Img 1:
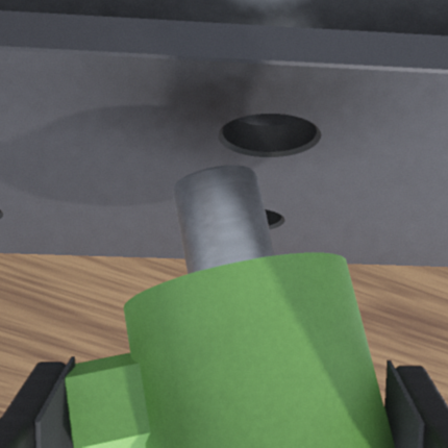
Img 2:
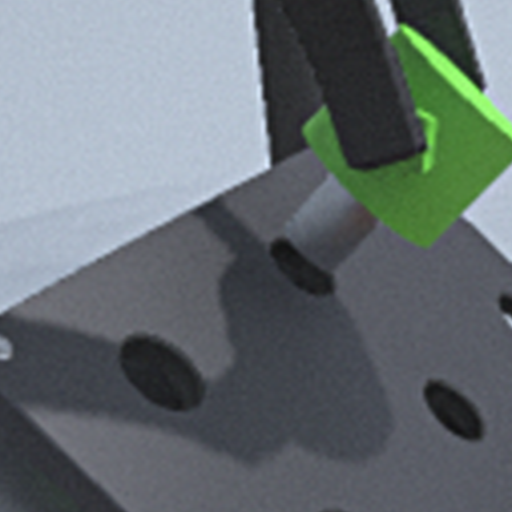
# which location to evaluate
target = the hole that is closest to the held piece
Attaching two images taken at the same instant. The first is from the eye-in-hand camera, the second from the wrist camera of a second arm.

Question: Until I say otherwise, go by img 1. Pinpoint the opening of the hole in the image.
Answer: (269,136)
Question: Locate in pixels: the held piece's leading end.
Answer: (214,181)
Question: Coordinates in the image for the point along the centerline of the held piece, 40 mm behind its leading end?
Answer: (265,427)
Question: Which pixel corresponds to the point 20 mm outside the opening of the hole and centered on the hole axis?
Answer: (270,247)
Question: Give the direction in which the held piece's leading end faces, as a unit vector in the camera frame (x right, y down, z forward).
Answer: [-0.21, -0.93, 0.32]
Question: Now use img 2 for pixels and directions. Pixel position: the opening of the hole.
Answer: (303,266)
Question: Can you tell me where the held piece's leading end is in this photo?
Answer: (308,248)
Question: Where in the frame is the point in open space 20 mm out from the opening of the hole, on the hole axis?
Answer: (357,202)
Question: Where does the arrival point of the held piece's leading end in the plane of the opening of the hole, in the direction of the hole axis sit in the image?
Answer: (284,277)
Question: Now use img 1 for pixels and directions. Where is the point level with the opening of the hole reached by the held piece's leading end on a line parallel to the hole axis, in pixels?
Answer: (215,133)
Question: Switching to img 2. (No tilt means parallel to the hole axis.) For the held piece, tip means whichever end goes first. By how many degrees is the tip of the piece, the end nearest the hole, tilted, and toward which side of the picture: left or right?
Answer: 2.7° to the left
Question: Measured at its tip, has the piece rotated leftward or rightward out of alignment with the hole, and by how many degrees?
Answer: Leftward, 2.7°
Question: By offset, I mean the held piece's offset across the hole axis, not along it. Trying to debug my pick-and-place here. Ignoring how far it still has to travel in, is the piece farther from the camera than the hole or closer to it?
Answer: Closer
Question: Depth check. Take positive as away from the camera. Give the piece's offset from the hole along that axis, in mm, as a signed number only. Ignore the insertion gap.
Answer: -9.3
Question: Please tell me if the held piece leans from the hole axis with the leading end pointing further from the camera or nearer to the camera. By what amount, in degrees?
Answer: Nearer, 12.3°
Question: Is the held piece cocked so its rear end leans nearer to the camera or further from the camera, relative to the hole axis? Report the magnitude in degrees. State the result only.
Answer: Further, 12.3°
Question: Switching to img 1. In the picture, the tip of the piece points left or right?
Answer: left
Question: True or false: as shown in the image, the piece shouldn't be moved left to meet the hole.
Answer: True
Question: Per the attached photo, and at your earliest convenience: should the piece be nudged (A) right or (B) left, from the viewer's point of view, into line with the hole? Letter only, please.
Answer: A
